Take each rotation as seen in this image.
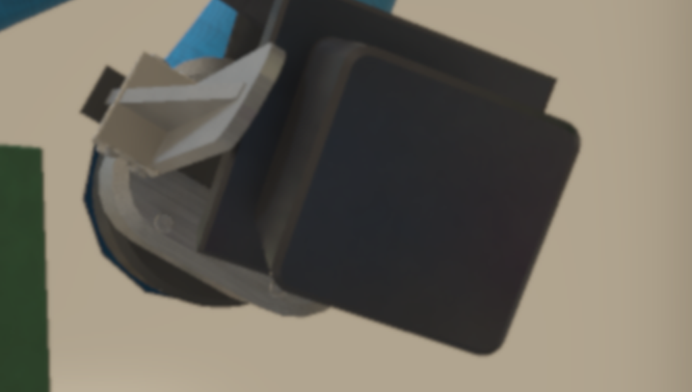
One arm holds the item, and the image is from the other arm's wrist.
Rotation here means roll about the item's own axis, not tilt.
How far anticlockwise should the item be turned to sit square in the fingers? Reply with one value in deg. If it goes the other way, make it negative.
-12
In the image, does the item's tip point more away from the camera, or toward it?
Toward
